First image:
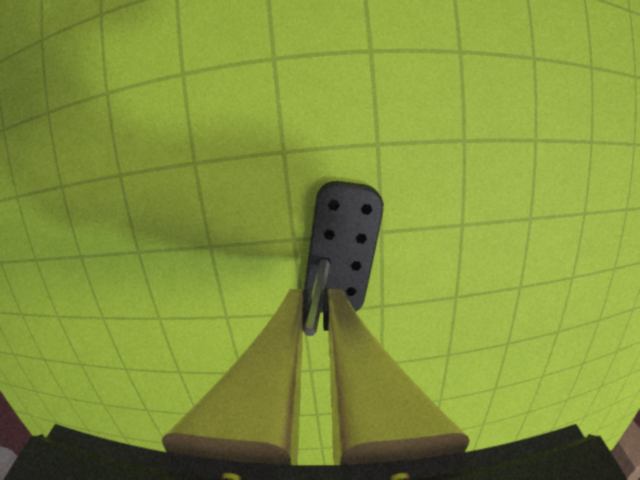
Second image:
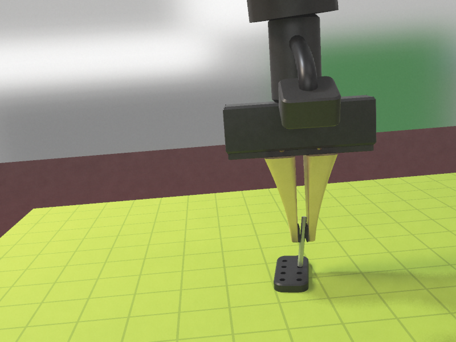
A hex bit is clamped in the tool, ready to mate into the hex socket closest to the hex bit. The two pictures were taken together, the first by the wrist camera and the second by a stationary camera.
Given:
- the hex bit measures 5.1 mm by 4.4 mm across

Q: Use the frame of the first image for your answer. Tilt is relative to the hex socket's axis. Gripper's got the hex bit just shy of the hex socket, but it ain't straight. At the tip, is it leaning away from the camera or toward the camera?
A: Toward

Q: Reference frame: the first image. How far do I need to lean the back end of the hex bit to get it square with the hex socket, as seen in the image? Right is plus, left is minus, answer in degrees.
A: 8°

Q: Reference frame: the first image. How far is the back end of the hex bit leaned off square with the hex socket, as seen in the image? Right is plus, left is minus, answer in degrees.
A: -8°
